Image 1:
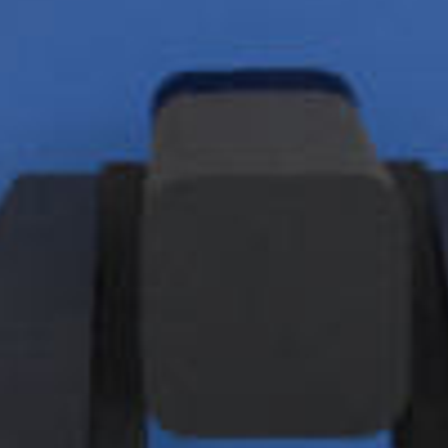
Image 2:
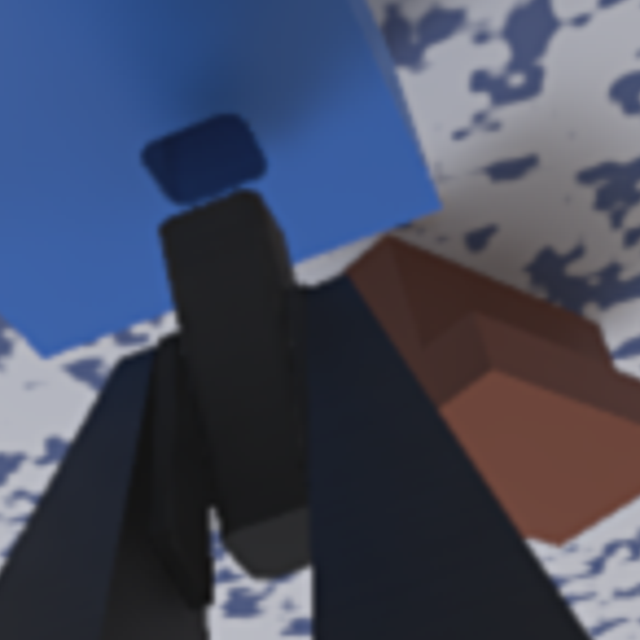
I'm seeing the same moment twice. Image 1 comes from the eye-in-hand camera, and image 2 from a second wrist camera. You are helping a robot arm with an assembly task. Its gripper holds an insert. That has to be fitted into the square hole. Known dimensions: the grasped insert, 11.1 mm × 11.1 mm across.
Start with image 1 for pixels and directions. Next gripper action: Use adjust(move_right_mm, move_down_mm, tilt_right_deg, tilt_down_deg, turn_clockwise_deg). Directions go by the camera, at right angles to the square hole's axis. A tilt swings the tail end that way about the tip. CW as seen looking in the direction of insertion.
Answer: adjust(0.0, 0.0, 0, 0, 0)
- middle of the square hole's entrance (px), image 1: [253, 173]
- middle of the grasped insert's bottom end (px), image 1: [257, 197]
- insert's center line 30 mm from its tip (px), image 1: [272, 286]
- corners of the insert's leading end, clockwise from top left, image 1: [151, 93], [362, 91], [363, 300], [153, 302]
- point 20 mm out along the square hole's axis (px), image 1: [262, 223]
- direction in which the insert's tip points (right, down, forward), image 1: [-0.01, -0.12, 0.99]
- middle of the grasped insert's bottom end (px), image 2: [222, 234]
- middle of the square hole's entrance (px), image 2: [205, 161]
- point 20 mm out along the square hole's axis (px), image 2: [240, 312]
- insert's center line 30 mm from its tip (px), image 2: [281, 488]
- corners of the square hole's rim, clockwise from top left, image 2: [134, 149], [237, 108], [274, 172], [176, 211]
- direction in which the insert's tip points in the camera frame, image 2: [-0.18, -0.79, 0.59]
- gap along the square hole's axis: 1.00 cm
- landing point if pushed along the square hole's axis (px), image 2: [206, 161]
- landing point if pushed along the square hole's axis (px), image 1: [253, 174]
